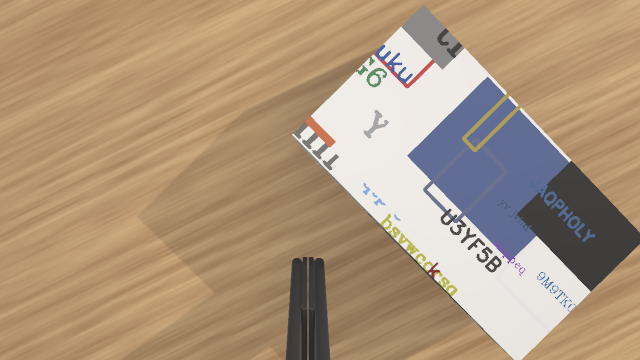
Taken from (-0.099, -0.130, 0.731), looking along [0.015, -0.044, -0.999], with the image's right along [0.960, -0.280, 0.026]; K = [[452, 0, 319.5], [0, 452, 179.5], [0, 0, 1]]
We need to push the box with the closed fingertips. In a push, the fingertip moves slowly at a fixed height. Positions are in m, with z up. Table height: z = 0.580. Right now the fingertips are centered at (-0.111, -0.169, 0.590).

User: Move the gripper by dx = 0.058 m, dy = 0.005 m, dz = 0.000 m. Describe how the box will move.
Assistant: It slides, and turns counterclockwise by about 30° (seen from above).

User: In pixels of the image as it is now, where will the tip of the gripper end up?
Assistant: (481, 223)

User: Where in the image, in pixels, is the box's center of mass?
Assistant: (452, 184)
